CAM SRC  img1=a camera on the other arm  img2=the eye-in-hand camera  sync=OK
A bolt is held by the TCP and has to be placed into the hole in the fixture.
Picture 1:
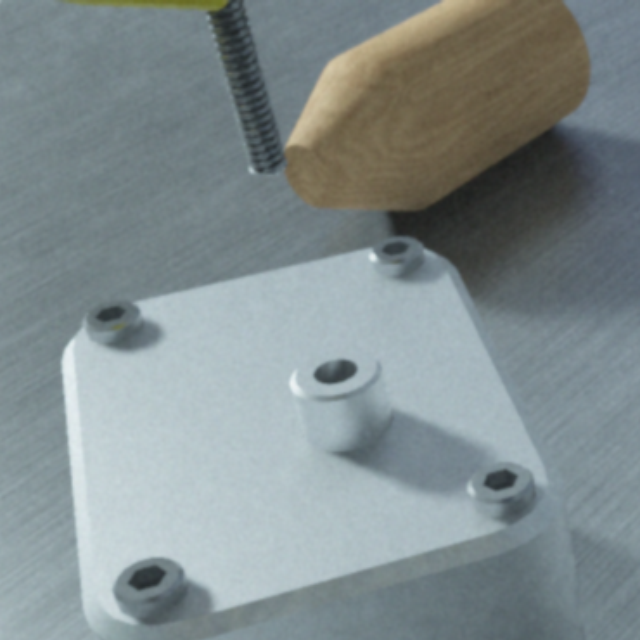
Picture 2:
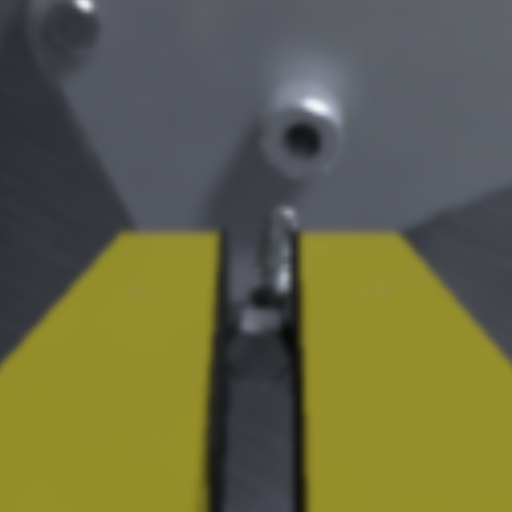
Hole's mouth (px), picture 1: (335, 371)
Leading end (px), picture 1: (268, 167)
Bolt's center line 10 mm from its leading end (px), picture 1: (236, 50)
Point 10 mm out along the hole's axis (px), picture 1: (311, 273)
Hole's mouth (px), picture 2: (301, 141)
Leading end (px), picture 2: (280, 223)
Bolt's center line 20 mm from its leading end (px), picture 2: (262, 331)
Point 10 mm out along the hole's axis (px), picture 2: (303, 180)
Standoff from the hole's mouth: 2.09 cm
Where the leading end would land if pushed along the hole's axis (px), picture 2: (280, 136)
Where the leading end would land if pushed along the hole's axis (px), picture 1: (323, 385)
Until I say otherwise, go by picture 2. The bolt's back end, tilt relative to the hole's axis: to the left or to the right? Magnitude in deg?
Left, 4°
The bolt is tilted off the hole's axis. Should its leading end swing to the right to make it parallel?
No
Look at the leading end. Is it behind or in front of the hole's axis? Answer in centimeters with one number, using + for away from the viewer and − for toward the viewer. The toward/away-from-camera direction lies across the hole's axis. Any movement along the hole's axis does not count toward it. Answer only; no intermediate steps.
-0.06
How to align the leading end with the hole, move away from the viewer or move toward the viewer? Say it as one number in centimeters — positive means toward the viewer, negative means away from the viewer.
-0.06
